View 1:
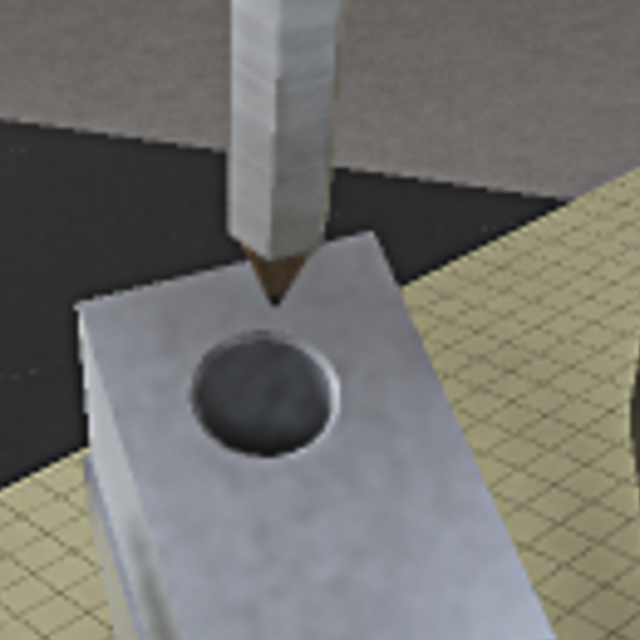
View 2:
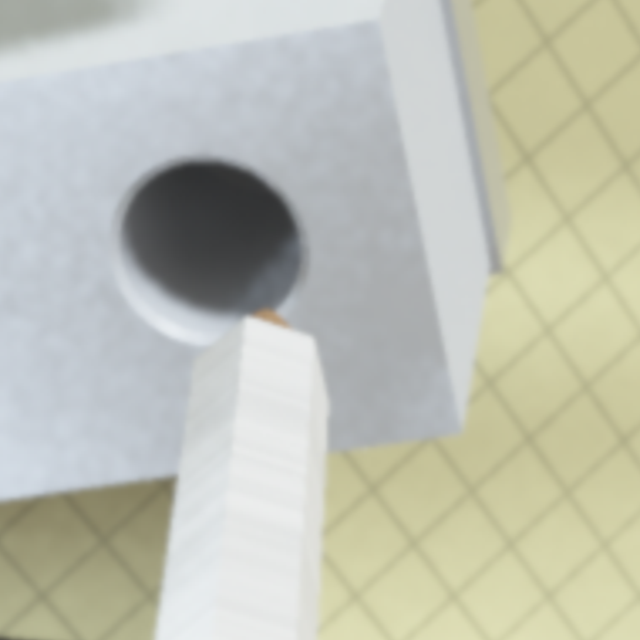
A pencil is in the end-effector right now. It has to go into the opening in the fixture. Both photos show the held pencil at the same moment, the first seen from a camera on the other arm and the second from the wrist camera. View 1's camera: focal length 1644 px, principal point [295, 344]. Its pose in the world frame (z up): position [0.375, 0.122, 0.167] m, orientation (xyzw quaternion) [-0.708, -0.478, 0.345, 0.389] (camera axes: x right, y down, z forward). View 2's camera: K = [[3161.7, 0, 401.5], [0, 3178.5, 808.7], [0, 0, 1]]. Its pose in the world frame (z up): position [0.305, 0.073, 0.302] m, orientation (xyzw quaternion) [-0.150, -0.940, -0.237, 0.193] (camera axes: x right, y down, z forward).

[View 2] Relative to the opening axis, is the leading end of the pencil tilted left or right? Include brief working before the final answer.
Leading end at [267, 312]
30 mm back along its center line: [251, 494]
If it were straight, that would be at [211, 495]
The difference has a component of 37.3 px right
At about 15.43 px/mm, that's 37.3 / 15.43 = 2.4 mm
Its back end leans asin(2.4 / 30) = 5° that way, so its leading end points left
So: Left
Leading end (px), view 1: [274, 303]
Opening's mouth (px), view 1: [265, 393]
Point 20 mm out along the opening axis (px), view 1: [275, 280]
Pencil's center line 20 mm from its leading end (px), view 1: [282, 161]
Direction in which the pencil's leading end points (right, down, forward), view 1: [-0.04, 0.61, 0.79]
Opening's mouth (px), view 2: [209, 251]
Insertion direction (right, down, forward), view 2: [0.09, -0.53, 0.85]
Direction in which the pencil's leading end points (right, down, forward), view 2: [0.00, -0.52, 0.85]
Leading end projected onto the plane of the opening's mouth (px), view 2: [281, 270]
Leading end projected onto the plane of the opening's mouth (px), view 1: [271, 347]
